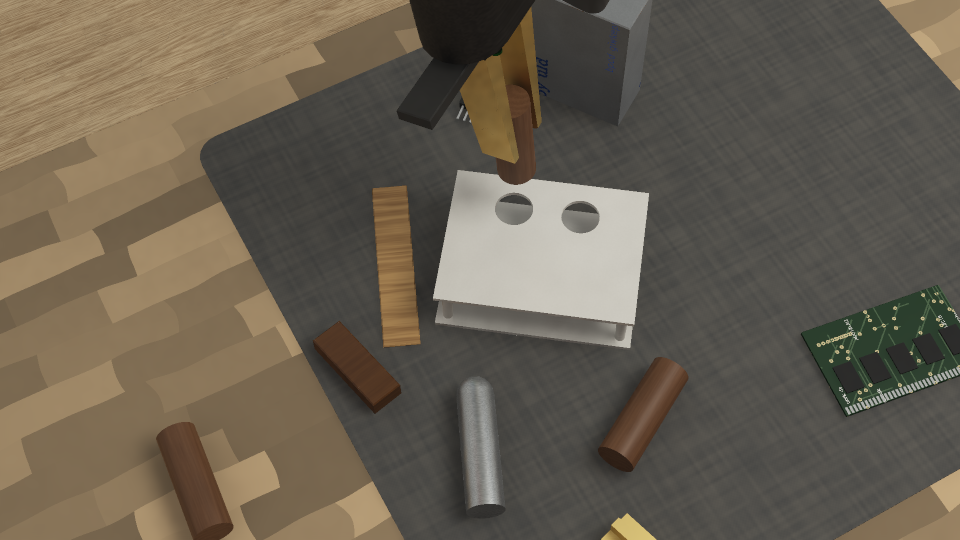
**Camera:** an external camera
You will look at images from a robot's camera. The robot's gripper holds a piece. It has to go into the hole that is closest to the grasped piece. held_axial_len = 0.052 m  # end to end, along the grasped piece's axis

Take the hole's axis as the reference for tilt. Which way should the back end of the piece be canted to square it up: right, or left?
It should be canted right.
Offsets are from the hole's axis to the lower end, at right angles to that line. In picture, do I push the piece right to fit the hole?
No
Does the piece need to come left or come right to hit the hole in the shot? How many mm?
Left, 0.9 mm
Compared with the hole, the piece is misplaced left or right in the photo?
Right
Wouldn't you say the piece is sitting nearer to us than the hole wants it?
No
